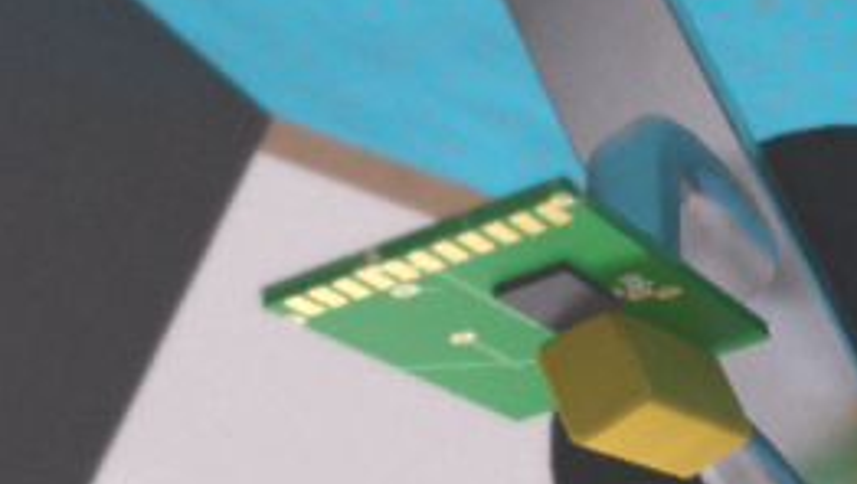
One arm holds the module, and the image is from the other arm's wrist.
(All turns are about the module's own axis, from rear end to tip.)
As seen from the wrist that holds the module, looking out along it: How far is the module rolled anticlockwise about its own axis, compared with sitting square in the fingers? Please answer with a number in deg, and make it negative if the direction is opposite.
13

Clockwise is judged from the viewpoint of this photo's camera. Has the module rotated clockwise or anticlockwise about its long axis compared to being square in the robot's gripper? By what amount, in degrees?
13° clockwise

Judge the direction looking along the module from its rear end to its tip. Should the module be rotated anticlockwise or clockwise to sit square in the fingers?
clockwise
